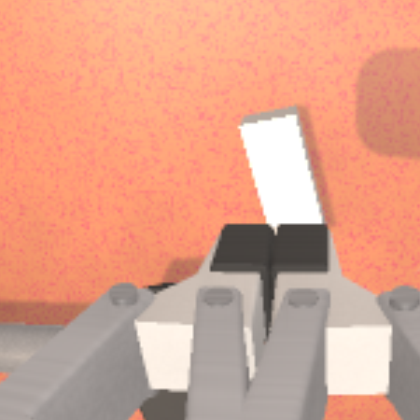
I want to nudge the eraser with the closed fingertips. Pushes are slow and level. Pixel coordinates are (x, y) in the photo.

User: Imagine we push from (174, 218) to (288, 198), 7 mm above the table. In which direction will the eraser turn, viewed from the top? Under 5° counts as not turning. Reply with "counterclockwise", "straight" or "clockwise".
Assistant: counterclockwise
